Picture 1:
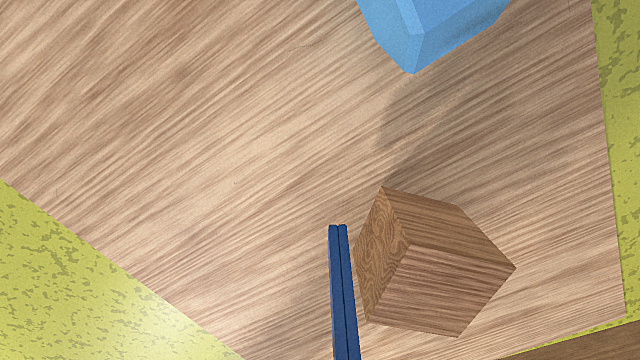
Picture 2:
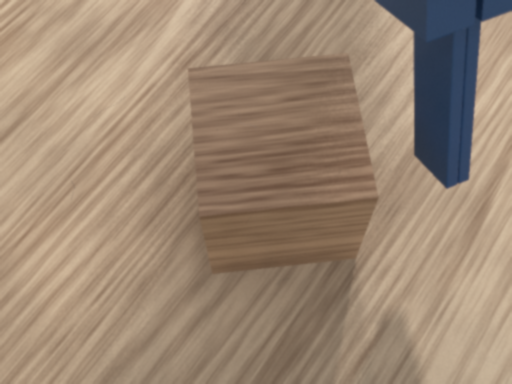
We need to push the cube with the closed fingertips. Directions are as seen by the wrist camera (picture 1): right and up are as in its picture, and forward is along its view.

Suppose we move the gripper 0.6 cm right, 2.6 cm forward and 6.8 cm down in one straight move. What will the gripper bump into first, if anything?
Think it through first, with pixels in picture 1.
Path of the gripper's tip: [336, 233] to [343, 334]
Height above the table: 3.7 cm to 4.4 cm
Nothing is in the way.
Answer: Nothing

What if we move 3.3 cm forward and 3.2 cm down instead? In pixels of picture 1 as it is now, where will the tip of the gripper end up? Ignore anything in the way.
[333, 272]

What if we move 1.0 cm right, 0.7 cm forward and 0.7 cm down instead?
[354, 243]

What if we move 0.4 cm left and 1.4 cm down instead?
[328, 261]
